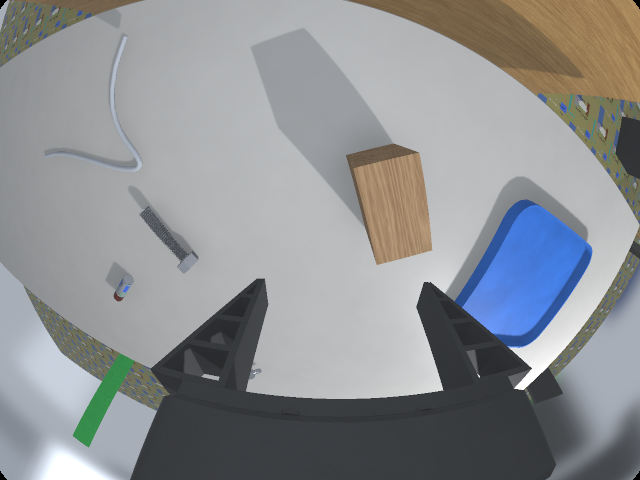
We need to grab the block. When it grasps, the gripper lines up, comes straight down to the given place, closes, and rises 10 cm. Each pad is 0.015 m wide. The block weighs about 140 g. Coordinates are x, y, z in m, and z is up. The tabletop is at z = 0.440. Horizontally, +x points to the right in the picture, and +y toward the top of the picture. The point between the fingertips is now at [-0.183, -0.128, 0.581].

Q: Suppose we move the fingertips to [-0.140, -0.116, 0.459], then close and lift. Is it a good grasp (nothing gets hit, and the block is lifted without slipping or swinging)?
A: Yes

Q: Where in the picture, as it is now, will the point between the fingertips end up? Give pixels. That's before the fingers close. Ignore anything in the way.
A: [384, 194]

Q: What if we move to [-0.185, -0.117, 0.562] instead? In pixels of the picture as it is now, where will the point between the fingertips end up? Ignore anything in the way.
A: [340, 253]

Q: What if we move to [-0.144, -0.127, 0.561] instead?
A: [414, 268]

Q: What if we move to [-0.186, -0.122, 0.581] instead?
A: [338, 283]

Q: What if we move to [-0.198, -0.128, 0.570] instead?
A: [311, 281]
